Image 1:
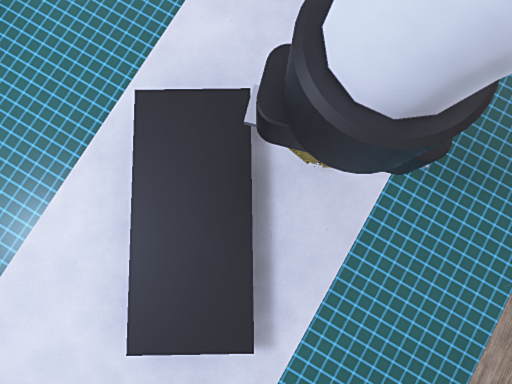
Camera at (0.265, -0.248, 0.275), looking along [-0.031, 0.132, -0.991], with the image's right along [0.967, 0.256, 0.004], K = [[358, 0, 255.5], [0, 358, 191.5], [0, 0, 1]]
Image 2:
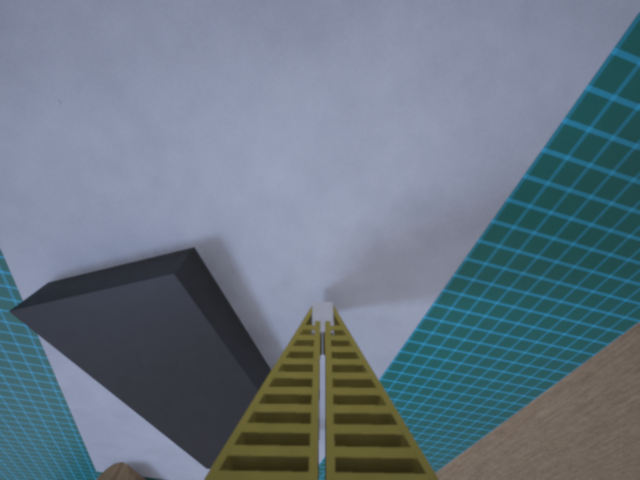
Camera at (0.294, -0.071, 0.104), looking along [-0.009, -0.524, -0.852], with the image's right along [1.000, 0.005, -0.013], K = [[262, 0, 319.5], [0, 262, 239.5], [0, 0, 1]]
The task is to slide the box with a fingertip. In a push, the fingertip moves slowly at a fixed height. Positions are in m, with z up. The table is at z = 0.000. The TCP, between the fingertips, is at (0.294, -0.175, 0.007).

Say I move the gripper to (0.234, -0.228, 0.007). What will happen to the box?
It slides along with almost no turn.

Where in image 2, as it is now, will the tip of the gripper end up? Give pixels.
(226, 370)

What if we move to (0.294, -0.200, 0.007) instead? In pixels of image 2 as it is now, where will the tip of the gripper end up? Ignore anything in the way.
(322, 343)

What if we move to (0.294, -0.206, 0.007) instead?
(322, 350)

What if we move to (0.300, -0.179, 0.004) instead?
(333, 313)
